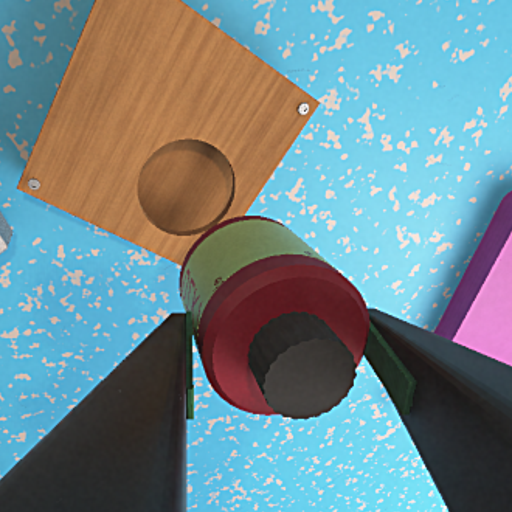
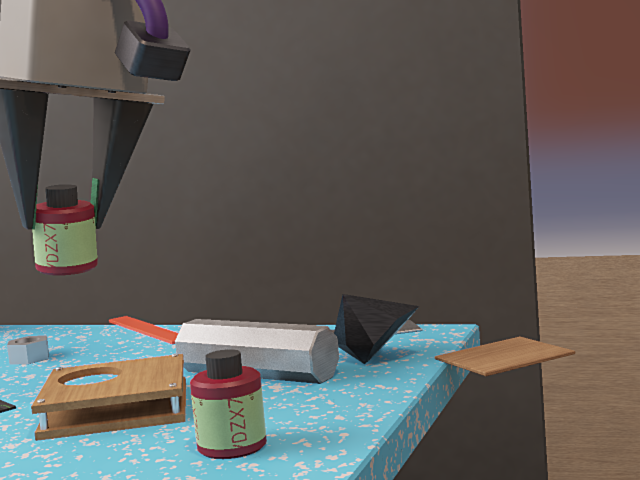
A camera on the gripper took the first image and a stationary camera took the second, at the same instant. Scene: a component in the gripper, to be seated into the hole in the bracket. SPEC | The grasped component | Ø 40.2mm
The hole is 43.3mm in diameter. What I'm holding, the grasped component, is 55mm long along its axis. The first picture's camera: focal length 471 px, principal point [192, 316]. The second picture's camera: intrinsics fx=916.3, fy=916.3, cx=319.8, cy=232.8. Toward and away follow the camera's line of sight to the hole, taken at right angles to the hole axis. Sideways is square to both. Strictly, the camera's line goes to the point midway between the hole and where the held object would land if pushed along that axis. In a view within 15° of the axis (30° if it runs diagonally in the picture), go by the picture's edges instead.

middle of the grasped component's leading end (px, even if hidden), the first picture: [242, 277]
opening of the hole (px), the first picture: [186, 190]
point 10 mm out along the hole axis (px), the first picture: [190, 198]
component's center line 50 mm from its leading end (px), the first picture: [301, 366]
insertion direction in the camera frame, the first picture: [-0.15, -0.56, 0.81]
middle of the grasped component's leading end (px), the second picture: [67, 268]
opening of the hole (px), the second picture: [90, 375]
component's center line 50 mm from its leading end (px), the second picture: [61, 195]
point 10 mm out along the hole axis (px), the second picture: [88, 361]
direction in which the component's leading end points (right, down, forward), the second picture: [0.01, 0.97, 0.22]
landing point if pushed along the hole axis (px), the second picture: [80, 377]
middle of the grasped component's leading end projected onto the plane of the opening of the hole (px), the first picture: [201, 192]

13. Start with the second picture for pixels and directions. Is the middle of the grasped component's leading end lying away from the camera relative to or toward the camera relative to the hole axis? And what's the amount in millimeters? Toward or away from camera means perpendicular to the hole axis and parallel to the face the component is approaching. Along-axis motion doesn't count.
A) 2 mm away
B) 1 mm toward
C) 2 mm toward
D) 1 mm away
C

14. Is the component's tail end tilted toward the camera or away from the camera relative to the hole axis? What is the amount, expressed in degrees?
toward, 7°

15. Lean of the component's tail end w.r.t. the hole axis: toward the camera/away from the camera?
toward

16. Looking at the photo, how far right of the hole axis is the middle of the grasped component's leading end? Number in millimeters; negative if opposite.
-7

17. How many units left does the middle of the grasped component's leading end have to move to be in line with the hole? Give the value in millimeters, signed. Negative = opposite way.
-7

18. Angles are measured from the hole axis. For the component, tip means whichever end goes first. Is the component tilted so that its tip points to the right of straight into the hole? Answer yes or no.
no

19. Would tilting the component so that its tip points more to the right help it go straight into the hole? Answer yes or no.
yes
